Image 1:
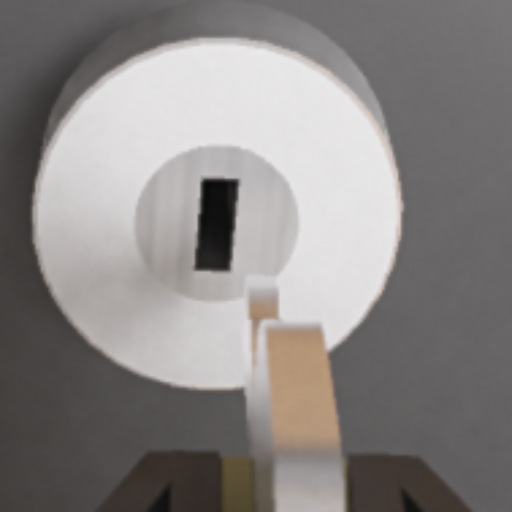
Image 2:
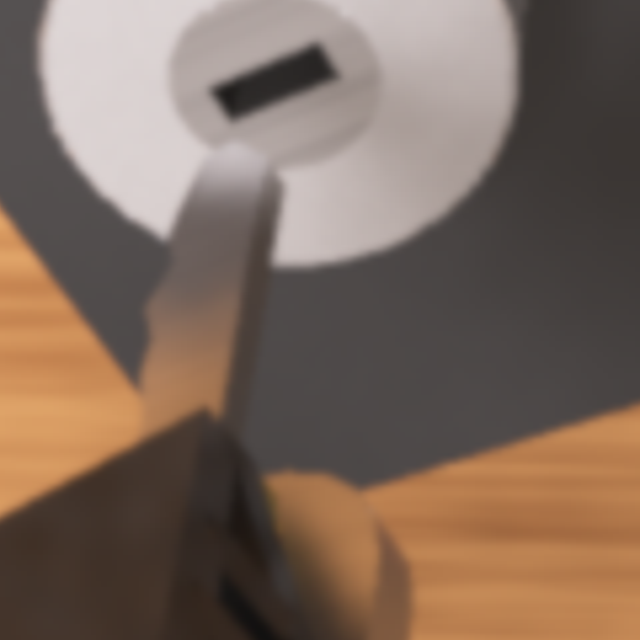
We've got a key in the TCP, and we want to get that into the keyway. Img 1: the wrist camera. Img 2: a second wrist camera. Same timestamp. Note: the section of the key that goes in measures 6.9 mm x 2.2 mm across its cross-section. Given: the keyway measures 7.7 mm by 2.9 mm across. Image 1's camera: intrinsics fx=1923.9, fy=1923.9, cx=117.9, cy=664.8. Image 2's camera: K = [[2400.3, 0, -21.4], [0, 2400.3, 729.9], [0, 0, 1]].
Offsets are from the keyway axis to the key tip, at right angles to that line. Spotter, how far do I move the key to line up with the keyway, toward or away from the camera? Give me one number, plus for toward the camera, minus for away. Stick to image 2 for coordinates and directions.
-2.5 mm
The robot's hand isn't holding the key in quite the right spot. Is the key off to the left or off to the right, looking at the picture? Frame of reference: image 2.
It's off to the left.
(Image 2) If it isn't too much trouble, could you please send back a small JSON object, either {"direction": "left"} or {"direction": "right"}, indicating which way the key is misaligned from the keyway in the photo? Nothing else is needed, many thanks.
{"direction": "left"}
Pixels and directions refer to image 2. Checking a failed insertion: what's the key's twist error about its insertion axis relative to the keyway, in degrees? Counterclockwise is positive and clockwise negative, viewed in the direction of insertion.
3°
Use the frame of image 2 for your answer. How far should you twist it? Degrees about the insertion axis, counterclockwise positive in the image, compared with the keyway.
-3
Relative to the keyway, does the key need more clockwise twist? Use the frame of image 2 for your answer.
Yes.
